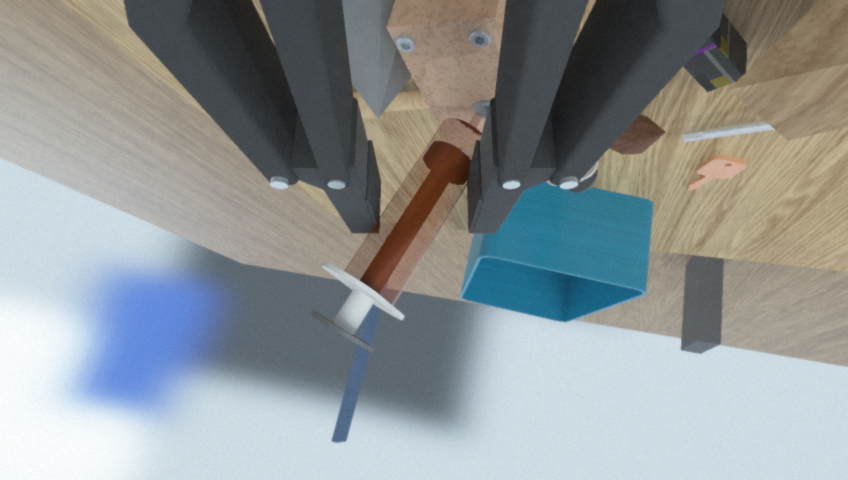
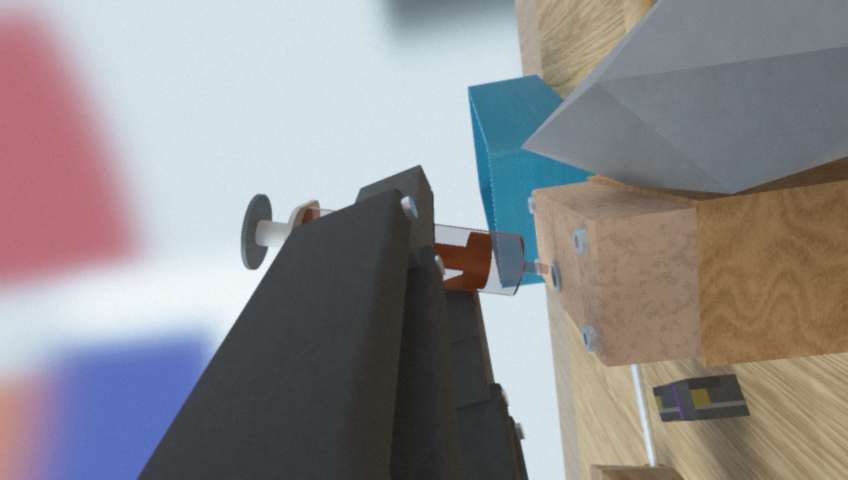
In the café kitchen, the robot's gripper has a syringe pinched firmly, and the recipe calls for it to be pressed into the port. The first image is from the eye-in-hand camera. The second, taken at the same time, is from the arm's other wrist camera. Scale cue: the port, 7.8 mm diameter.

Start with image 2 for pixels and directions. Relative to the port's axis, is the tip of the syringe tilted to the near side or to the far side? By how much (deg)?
Far side, 10°

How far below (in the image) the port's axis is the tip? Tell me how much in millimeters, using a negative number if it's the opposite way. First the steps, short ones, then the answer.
Tip at (547, 269), port at (554, 276)
Gap along the axis ≈ 2.0 mm
Pushed straight in, it lands at (553, 268)
Its miss has a component of 8.1 px toward the top of the picture
Scale that way ≈ 2.97 px/mm
Offset = 8.1 / 2.97 = 2.7 mm
Answer: -2.7

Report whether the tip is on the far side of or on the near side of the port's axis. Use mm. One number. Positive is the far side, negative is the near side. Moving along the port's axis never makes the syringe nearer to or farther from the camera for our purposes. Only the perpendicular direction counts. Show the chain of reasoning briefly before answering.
Image 2: tip at (547, 269), port at (554, 276)
Image 1: tip at (479, 115), port at (487, 111)
Let g be the gap along the axis, d the offset away from image 2's camera, and s the offset downward in image 2
s ≈ -2.7 mm
In image 2 it looks 1.7 mm out along the axis: 0.98 g + 0.17 d = 1.7
In image 1 it looks -3.1 mm across the axis (right is positive): 0.6 d + 0.8 s = -3.1
Solving: g = 2.0 mm, d = -1.6 mm
Answer: -1.6

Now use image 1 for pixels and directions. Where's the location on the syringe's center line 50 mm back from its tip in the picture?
(413, 218)

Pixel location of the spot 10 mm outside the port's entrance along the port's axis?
(483, 133)

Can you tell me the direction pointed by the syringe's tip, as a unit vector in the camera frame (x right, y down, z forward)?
[0.51, -0.82, 0.24]

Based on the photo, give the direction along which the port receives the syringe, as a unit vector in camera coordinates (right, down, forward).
[0.23, -0.93, 0.28]

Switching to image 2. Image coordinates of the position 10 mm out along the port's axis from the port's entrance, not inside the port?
(524, 280)

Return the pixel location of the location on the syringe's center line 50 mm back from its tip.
(400, 250)

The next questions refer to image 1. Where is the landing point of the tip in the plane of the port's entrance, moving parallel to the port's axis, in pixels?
(480, 110)

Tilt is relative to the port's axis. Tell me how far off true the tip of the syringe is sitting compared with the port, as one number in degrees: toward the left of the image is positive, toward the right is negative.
-18°

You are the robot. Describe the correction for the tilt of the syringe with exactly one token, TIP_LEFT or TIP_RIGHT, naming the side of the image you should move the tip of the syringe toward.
TIP_LEFT
